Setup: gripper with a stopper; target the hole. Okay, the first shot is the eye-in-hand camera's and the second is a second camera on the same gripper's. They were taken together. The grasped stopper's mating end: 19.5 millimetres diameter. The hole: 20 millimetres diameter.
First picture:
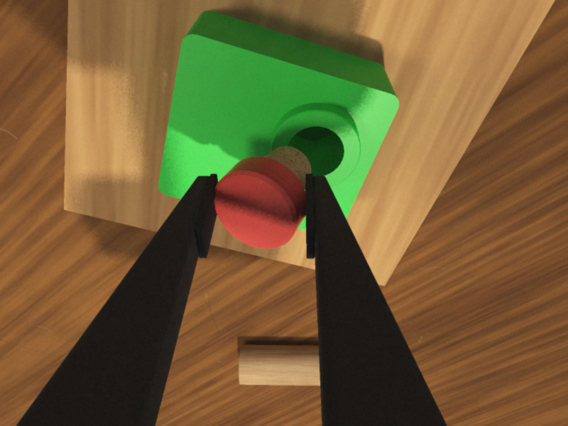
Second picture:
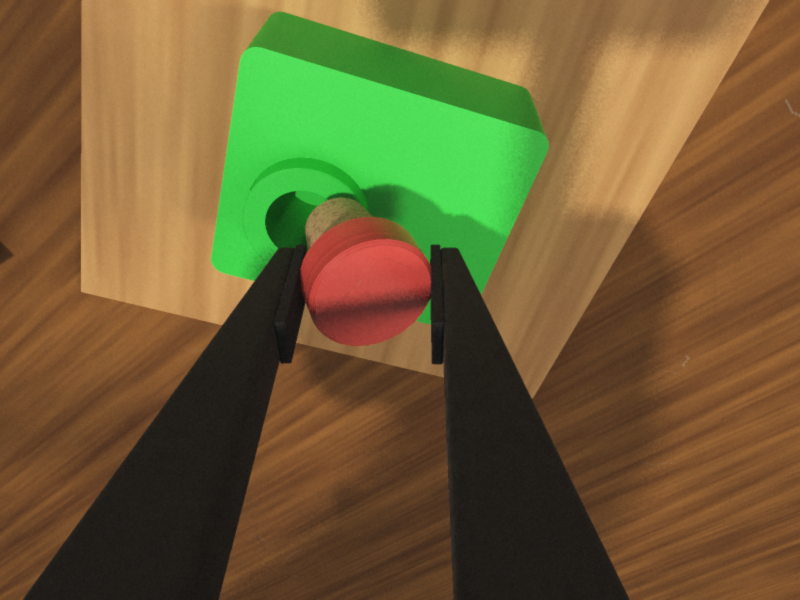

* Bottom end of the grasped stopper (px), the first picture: (289, 167)
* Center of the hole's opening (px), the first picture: (315, 152)
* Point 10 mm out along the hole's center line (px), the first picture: (316, 167)
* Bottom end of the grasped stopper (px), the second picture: (337, 227)
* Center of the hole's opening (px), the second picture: (304, 226)
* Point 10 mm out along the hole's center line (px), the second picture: (298, 247)
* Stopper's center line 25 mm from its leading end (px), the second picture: (367, 285)
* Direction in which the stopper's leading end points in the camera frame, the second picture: [-0.33, -0.58, 0.74]
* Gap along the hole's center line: 5.1 mm
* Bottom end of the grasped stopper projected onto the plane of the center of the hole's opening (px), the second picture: (339, 216)
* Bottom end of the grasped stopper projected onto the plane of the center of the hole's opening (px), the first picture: (289, 159)

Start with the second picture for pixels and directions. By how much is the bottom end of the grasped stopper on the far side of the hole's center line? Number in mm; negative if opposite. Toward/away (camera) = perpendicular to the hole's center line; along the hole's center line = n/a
-5.2

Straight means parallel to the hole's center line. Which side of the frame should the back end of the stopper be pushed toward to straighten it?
Left

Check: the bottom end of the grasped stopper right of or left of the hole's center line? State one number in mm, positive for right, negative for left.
7.8

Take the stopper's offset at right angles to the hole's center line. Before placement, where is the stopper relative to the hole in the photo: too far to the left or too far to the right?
It's too far to the right.
